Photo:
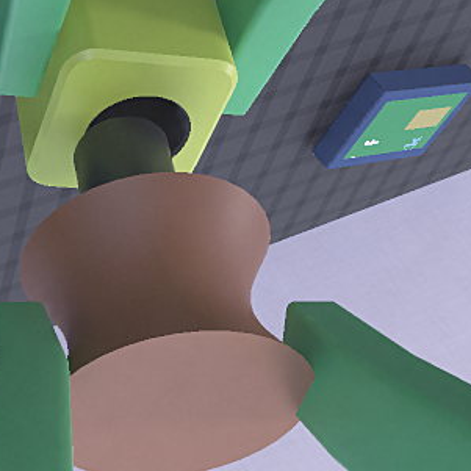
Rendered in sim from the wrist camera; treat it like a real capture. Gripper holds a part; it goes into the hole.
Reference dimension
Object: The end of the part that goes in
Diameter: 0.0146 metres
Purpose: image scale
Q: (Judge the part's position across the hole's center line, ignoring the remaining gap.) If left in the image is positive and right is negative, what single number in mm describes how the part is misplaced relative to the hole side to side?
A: +3.0 mm

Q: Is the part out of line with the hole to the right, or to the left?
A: left

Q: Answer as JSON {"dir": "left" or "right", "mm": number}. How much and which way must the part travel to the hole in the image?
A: {"dir": "right", "mm": 3.0}
